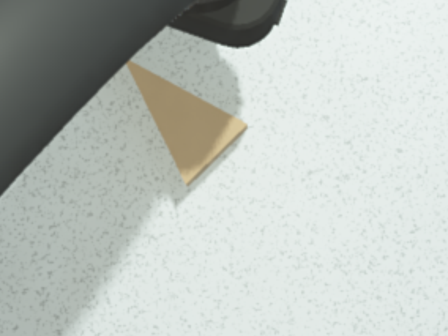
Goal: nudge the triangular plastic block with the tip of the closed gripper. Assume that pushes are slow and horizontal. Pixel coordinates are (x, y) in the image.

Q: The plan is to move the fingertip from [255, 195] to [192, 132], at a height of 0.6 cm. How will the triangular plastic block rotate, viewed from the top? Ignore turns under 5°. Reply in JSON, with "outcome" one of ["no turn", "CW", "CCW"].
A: {"outcome": "no turn"}
